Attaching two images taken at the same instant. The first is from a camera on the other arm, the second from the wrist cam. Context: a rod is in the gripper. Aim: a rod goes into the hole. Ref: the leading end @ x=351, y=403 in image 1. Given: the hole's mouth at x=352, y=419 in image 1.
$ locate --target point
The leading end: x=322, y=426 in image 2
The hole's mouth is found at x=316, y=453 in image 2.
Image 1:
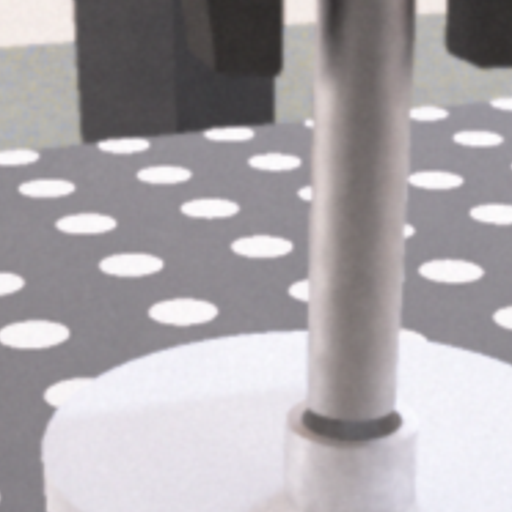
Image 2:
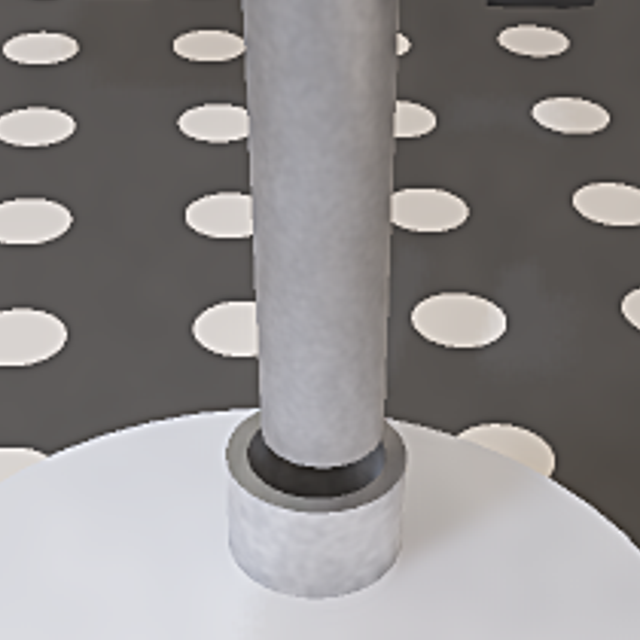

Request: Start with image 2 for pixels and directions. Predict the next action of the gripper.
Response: Move the rod 0.6 mm towards the camera. Then guide it straight in.
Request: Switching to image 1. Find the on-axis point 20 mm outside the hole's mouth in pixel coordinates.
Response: x=357, y=249
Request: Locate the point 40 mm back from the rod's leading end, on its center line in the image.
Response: x=364, y=33
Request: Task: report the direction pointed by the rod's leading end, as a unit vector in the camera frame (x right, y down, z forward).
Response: [-0.02, 0.89, 0.46]
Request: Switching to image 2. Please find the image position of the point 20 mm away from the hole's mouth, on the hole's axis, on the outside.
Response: x=320, y=242
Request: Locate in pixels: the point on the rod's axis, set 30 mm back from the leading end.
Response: x=321, y=84
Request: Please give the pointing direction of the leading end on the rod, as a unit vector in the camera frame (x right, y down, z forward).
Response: [-0.02, 0.69, 0.72]
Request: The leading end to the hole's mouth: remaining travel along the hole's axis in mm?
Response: 2.3 mm
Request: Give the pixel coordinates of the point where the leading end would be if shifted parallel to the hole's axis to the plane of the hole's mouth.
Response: x=322, y=448
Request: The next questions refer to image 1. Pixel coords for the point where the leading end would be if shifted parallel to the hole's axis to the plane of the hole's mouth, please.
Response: x=350, y=421
